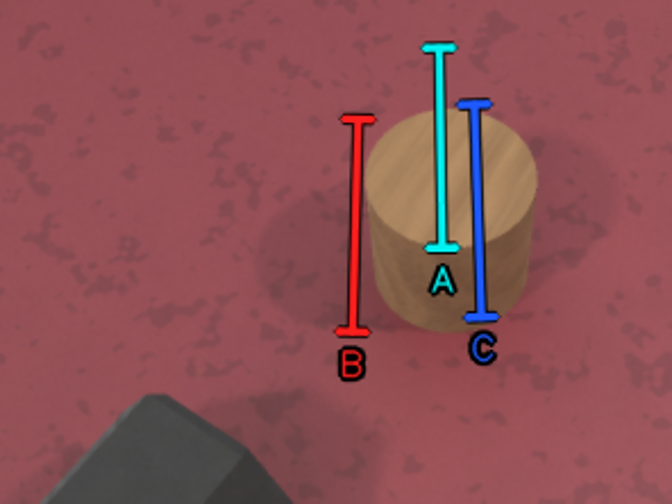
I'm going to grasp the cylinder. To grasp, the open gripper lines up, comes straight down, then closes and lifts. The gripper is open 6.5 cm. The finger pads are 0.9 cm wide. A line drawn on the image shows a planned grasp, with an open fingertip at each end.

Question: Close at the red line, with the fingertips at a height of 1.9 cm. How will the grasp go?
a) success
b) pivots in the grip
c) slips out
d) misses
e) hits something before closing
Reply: c
